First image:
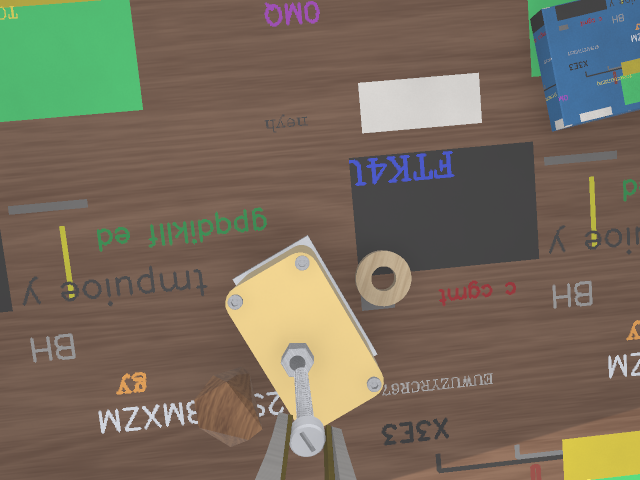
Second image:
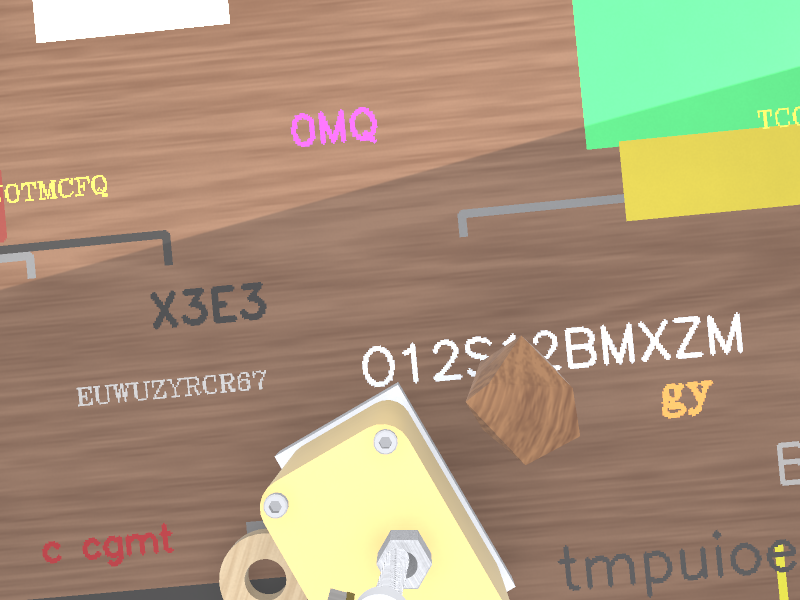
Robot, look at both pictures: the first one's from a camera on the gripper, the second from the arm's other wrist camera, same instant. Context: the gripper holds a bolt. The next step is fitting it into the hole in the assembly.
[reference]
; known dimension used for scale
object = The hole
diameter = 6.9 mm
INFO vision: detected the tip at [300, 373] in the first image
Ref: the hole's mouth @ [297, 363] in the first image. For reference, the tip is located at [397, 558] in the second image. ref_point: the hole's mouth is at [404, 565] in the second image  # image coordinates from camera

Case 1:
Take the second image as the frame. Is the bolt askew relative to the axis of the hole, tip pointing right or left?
right

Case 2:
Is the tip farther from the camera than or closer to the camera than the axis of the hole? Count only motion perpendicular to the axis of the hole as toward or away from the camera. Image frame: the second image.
closer

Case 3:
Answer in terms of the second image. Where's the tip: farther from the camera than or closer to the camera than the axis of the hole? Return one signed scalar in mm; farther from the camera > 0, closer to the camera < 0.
-3.0

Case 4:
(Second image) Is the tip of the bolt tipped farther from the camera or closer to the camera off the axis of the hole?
farther
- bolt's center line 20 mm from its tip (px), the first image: [303, 401]
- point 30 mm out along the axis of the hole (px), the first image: [295, 398]
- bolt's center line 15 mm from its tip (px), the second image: [392, 579]
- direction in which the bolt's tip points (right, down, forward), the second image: [0.08, 0.10, 0.99]
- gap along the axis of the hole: 3.3 mm
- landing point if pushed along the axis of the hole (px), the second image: [398, 553]
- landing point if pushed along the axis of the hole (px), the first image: [301, 370]

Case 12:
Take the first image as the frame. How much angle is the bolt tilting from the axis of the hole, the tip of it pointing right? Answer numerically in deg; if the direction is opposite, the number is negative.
-4
